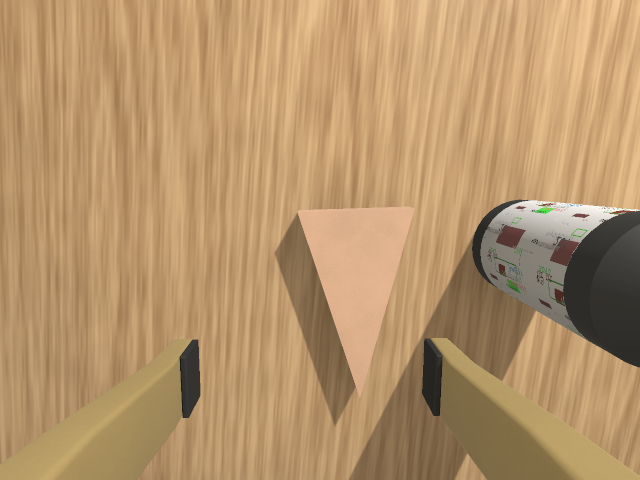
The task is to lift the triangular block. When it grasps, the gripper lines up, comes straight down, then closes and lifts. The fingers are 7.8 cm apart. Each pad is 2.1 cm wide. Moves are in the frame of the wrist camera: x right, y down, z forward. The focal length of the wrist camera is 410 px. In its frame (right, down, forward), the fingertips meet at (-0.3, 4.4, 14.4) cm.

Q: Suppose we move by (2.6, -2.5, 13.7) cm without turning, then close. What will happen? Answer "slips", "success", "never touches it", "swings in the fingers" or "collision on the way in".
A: success

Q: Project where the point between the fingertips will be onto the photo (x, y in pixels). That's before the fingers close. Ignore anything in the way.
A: (354, 268)

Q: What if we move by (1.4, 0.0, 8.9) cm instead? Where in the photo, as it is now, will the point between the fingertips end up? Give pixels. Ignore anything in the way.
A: (339, 318)

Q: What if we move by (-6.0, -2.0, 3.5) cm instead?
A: (174, 296)
